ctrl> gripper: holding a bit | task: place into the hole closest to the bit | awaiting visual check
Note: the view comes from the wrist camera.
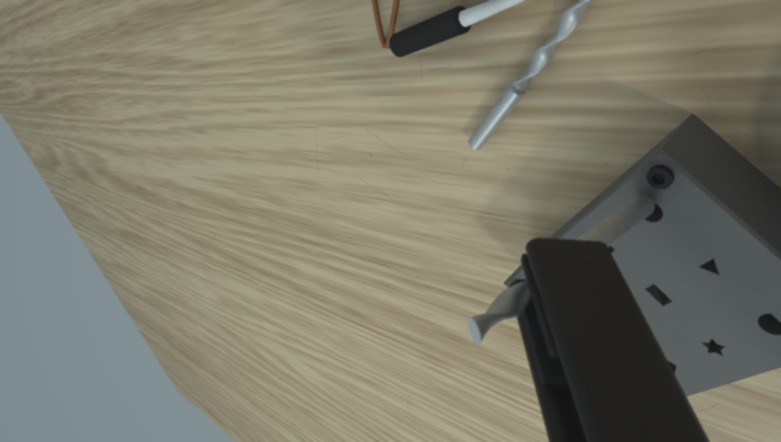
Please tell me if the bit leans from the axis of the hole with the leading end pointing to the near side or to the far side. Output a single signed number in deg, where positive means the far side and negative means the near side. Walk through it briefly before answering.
Leading end at (644,204)
50 mm back along its center line: (546,277)
If it were straight, that would be at (557,309)
The difference has a component of 15.5 px to the near side
At about 2.81 px/mm, that's 15.5 / 2.81 = 5.5 mm
Its tail end leans asin(5.5 / 50) = 6° that way, so its leading end points to the far side
Answer: 6

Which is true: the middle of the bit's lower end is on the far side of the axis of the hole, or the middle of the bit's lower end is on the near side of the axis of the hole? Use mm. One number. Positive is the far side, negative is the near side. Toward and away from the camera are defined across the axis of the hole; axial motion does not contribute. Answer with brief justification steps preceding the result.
Leading end at (644,204), hole at (650,212)
Gap along the axis ≈ 1.8 mm
Pushed straight in, it lands at (646,201)
Its miss has a component of 6.9 px to the near side
Scale that way ≈ 2.89 px/mm
Offset = 6.9 / 2.89 = 2.4 mm
Answer: -2.4

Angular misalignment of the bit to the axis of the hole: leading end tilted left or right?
right

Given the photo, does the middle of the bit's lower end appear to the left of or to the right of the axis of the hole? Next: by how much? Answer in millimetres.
left, 2.6 mm

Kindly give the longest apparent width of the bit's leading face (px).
19 px

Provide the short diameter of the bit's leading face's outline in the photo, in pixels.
16 px

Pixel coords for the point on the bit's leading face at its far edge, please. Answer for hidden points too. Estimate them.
(639,210)

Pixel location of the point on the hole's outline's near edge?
(656,204)

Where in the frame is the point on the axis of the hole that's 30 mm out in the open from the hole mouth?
(604,270)

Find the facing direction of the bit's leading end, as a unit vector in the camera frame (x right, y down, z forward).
[0.73, -0.36, 0.59]

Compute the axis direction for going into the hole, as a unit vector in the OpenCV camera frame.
[0.66, -0.51, 0.55]

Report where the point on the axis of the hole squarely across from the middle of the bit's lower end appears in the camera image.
(648,215)
